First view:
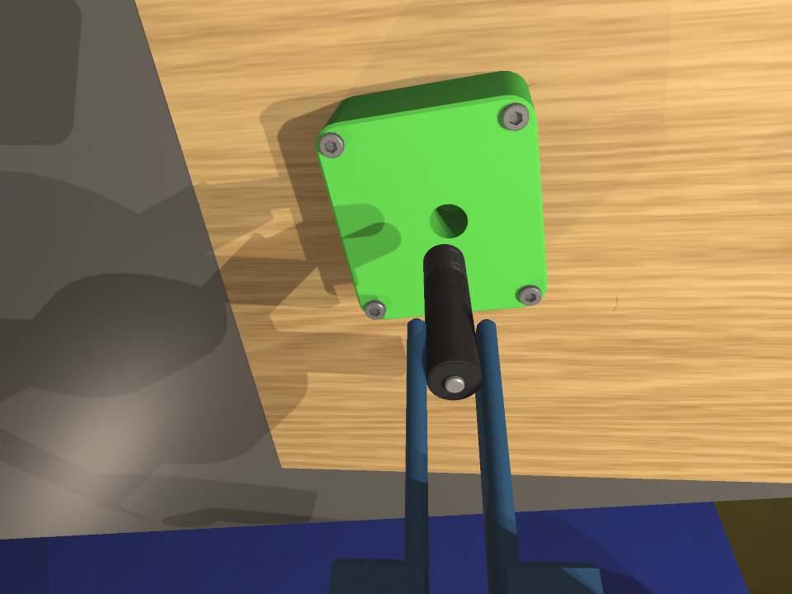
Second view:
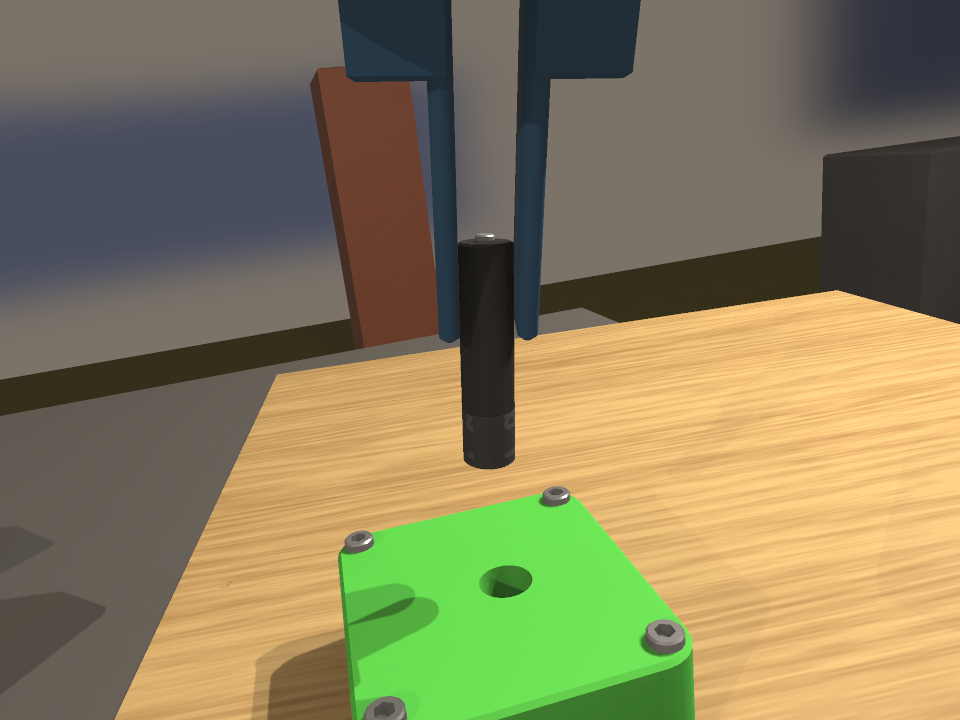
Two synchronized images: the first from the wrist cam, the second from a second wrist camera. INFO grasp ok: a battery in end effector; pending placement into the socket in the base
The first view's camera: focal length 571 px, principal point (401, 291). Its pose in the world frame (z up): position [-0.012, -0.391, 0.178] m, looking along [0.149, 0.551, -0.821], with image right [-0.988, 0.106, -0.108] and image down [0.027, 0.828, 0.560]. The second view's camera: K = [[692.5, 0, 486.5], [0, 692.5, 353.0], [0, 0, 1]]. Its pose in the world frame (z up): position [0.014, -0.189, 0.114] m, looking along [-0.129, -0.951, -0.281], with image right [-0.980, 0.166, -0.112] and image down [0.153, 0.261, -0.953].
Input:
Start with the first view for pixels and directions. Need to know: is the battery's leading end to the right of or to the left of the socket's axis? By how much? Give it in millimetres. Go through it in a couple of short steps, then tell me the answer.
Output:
Tip at (443, 261), socket at (448, 221)
Gap along the axis ≈ 27.0 mm
Pushed straight in, it lands at (448, 213)
Its miss has a component of 1.2 px to the left
Scale that way ≈ 3.42 px/mm
Offset = 1.2 / 3.42 = 0.4 mm
So: 0.4 mm left
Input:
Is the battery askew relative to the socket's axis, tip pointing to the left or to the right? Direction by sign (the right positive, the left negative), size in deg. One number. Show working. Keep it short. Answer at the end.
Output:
Tip at (443, 261)
30 mm back along its center line: (450, 335)
If it were straight, that would be at (437, 334)
The difference has a component of 13.4 px to the right
At about 4.77 px/mm, that's 13.4 / 4.77 = 2.8 mm
Its tail end leans asin(2.8 / 30) = 5° that way, so its tip points to the left
So: -5
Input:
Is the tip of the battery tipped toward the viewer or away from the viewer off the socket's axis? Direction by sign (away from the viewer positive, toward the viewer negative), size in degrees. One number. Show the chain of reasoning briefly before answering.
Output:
If it were straight, the battery would be seen about 31° from end-on
It's seen about 32° from end-on
Its tail end leans 32 - 31 = 1° away from the viewer, so its tip points toward the viewer
So: -1
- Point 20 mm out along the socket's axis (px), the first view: (445, 256)
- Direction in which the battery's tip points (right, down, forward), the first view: [0.01, -0.57, 0.82]
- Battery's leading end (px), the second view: (489, 459)
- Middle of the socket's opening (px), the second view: (505, 581)
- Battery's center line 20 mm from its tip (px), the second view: (487, 365)
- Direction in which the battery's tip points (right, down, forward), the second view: [0.02, 0.96, 0.28]
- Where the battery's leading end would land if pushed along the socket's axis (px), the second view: (503, 573)
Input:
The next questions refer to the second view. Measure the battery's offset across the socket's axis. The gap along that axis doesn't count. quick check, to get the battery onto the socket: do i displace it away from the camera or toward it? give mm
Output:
toward the camera, 2.6 mm
